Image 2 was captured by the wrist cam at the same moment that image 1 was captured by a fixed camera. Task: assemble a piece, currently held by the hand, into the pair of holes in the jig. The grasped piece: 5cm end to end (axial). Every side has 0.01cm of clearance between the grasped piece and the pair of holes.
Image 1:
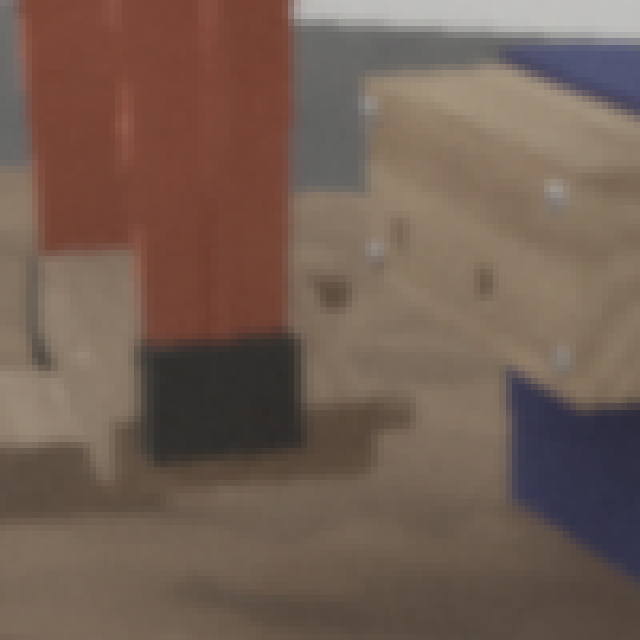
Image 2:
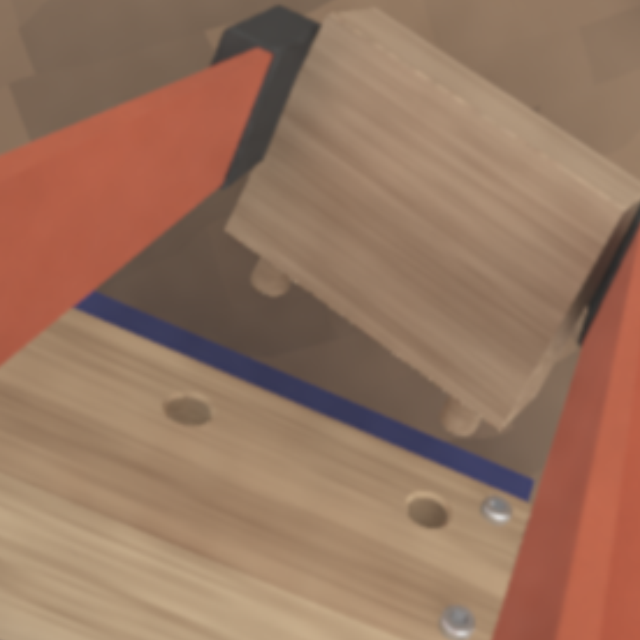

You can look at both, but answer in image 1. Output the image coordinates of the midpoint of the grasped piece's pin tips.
(376, 347)
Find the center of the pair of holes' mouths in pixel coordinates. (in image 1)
(440, 260)
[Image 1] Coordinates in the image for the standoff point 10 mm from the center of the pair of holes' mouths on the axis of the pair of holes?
(382, 266)
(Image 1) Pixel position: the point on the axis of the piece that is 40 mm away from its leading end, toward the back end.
(133, 367)
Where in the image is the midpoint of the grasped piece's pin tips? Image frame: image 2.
(360, 353)
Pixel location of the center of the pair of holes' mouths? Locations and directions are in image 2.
(310, 459)
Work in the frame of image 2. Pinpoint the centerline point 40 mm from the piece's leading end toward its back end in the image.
(464, 153)
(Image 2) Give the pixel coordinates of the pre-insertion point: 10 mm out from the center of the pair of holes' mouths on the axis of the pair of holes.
(332, 407)
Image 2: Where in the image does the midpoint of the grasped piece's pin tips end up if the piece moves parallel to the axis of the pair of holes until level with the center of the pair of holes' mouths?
(335, 410)
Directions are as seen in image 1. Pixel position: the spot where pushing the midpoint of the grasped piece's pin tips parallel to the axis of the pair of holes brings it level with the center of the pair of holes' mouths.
(444, 340)
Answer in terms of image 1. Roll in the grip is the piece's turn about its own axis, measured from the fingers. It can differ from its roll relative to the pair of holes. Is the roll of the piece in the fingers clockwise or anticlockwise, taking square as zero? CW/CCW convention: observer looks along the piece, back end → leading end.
Clockwise
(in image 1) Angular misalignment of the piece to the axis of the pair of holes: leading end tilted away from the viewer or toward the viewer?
Toward
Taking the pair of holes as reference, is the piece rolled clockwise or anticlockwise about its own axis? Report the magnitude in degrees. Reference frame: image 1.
Clockwise, 16°
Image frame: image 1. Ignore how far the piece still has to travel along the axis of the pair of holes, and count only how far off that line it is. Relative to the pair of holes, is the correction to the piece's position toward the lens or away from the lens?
Toward the lens
